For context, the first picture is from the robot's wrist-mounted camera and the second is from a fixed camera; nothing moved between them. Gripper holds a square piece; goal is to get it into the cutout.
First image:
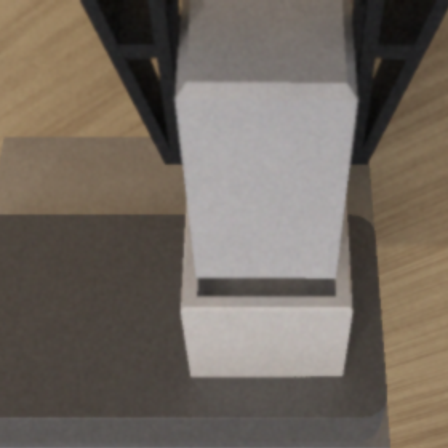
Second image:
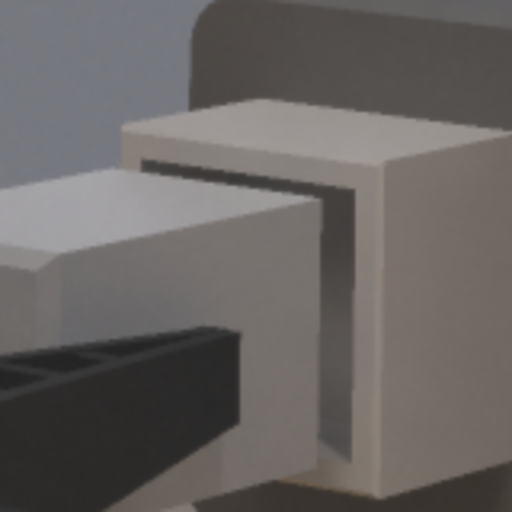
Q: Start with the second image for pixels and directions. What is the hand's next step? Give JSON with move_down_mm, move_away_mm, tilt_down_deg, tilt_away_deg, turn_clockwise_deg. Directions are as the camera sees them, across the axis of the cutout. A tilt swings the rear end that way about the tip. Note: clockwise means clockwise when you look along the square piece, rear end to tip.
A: {"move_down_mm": 0.0, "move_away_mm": 0.1, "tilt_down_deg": 0, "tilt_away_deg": 0, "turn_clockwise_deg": 0}

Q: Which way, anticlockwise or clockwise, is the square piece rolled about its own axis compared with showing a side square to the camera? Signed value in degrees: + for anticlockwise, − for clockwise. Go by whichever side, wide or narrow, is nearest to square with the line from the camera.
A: -17
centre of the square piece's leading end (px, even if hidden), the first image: (265, 229)
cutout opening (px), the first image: (266, 242)
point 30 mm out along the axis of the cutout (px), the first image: (266, 65)
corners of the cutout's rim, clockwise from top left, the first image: (201, 191), (331, 191), (336, 296), (196, 296)
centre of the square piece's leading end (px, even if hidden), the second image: (223, 313)
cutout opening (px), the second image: (244, 309)
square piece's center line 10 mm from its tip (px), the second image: (138, 333)
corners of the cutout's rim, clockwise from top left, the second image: (141, 158), (355, 189), (351, 464), (137, 425)
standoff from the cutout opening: 2.8 mm
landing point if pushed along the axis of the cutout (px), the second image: (246, 308)
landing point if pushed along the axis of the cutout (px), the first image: (265, 242)

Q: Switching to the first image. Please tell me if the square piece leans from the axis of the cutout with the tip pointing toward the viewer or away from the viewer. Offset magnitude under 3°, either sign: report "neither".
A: neither
